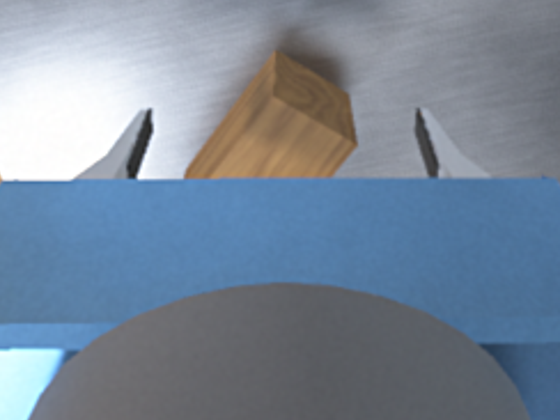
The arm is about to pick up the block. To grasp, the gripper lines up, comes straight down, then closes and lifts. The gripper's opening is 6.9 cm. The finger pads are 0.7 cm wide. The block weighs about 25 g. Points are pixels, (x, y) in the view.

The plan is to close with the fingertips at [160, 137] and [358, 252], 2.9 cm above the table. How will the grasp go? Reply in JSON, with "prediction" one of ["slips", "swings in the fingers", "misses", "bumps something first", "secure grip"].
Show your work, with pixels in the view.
Way in: clear.
Between the pads: nothing. They close 0.3 cm short of it.
Answer: {"prediction": "misses"}
